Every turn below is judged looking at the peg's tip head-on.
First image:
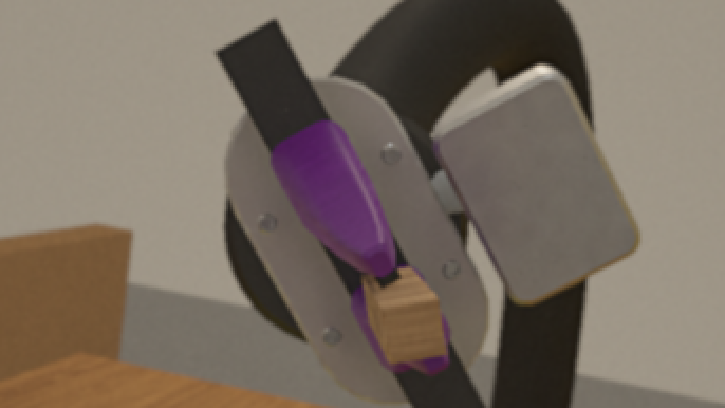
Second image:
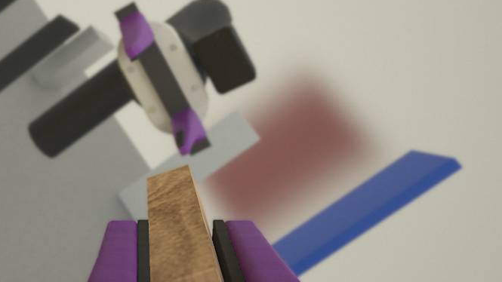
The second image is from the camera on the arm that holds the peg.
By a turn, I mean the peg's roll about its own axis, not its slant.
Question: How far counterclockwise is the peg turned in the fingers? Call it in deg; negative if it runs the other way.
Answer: -20
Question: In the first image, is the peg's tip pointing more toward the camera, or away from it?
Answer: Toward
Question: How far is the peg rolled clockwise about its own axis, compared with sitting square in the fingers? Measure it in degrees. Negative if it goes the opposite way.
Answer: 20
